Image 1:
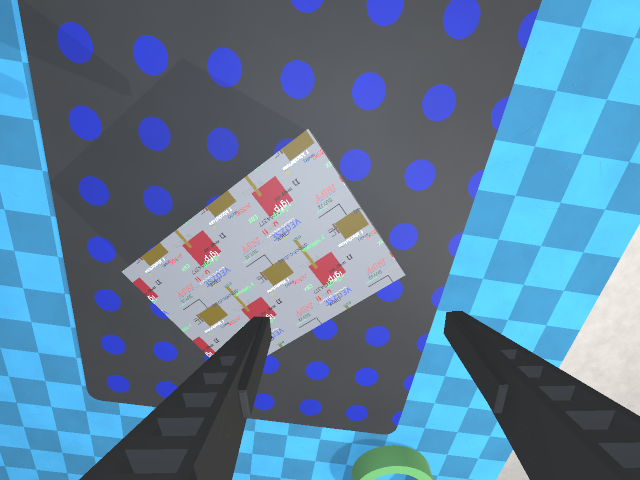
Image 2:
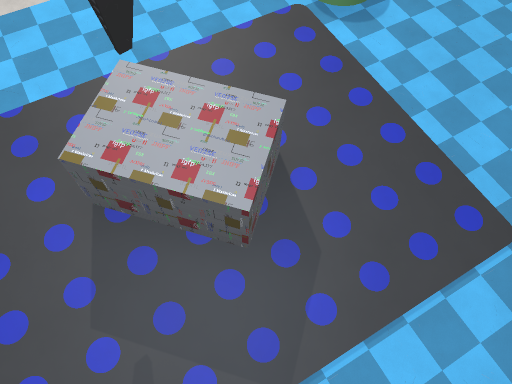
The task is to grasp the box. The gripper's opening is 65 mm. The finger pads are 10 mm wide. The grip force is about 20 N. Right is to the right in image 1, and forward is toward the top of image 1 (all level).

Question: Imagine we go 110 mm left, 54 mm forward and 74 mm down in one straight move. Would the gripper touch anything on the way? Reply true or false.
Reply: false
